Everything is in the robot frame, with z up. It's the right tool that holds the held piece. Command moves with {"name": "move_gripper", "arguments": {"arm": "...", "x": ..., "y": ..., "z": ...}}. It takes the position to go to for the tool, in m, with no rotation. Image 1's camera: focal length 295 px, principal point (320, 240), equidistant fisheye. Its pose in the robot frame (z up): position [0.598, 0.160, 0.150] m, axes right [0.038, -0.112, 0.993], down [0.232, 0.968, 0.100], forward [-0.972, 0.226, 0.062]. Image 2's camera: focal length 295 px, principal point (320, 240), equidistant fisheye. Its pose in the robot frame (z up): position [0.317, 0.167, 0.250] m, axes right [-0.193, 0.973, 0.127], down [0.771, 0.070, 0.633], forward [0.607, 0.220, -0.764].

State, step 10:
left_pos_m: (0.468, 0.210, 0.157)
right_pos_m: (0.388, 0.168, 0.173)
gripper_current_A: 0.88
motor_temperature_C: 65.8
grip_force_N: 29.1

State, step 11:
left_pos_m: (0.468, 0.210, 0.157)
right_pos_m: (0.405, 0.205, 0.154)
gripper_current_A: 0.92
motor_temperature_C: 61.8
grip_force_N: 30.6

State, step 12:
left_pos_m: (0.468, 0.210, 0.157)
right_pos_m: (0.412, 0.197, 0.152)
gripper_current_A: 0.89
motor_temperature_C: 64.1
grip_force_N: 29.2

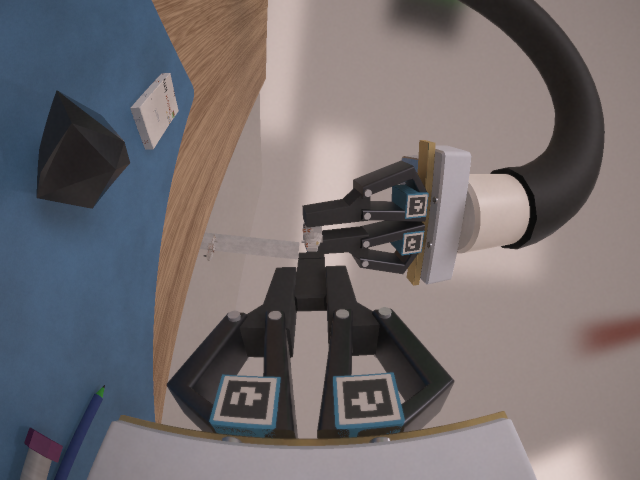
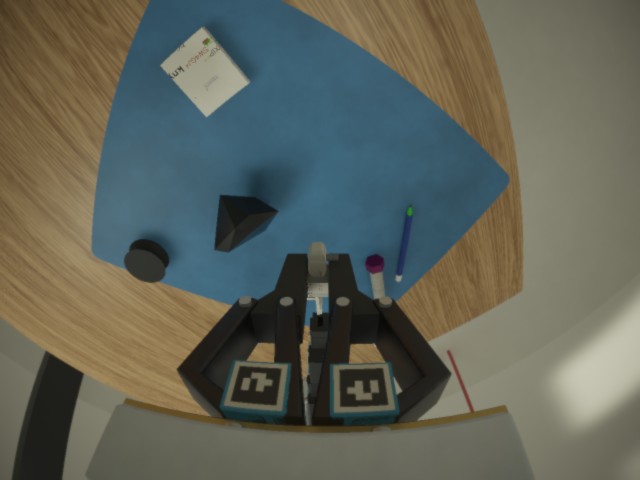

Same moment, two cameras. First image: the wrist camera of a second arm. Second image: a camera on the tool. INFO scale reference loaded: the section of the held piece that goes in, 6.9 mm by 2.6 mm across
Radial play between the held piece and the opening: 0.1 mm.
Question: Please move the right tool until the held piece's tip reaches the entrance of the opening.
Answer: {"name": "move_gripper", "arguments": {"arm": "right", "x": 0.422, "y": 0.199, "z": 0.152}}
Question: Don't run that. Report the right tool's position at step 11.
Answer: (0.405, 0.205, 0.154)
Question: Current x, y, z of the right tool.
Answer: (0.412, 0.197, 0.152)
